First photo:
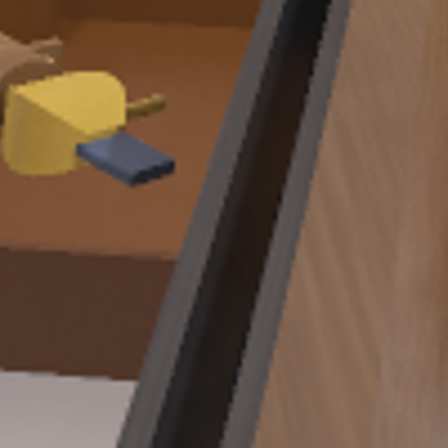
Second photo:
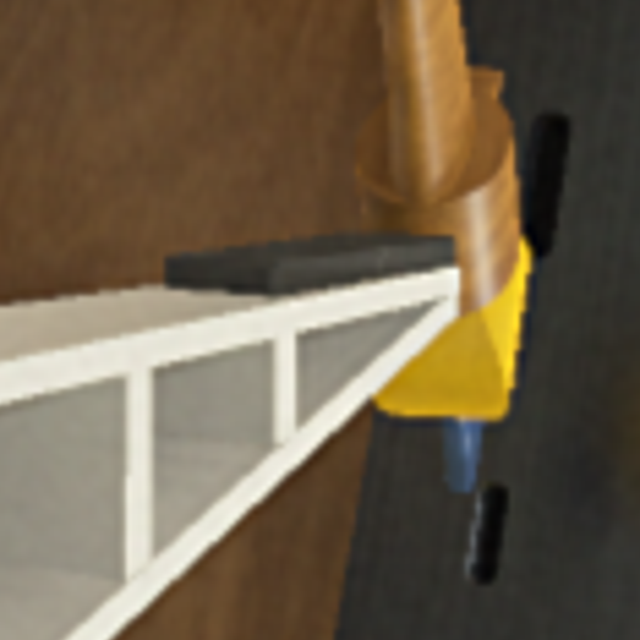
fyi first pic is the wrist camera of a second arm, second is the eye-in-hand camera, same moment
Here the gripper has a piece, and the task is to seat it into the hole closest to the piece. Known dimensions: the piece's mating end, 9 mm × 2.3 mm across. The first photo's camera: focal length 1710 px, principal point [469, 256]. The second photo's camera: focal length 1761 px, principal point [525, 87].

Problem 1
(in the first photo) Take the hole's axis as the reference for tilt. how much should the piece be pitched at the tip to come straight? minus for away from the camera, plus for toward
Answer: -25°
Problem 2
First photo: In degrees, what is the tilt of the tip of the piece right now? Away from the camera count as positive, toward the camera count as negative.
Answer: -25°
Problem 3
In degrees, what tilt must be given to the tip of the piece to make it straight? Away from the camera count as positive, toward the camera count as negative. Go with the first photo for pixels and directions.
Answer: +25°
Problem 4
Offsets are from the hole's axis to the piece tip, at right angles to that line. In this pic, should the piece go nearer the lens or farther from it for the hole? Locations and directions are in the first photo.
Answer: Nearer
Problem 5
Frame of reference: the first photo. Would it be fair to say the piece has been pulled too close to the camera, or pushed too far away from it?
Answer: pushed
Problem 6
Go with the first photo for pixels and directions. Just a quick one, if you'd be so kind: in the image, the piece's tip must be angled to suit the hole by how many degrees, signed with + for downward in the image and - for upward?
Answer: -25°
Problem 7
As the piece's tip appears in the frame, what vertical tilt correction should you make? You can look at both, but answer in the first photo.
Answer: Tip tilted up
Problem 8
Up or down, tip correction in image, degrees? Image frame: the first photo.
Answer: Up 25°
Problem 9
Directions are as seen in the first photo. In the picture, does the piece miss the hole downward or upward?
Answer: It misses upward in the picture.
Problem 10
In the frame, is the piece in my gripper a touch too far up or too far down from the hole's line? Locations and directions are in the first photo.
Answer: up
